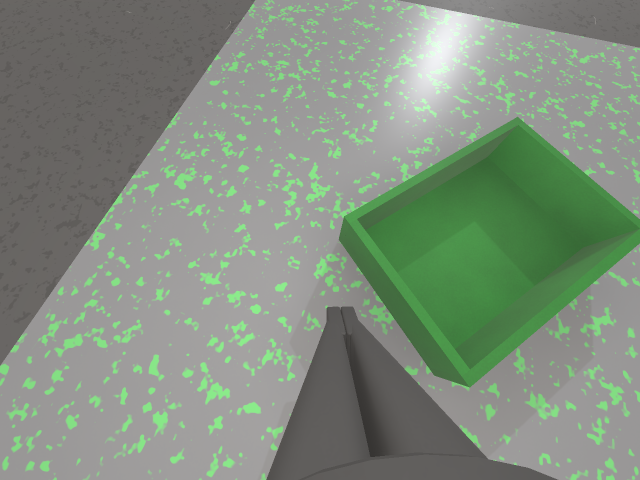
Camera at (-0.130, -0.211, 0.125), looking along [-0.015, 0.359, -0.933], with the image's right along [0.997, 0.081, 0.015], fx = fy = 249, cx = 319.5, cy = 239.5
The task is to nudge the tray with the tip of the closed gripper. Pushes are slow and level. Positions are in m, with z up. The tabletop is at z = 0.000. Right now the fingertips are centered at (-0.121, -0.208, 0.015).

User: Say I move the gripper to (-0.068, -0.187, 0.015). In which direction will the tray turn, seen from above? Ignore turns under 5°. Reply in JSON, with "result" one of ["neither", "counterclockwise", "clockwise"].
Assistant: {"result": "counterclockwise"}
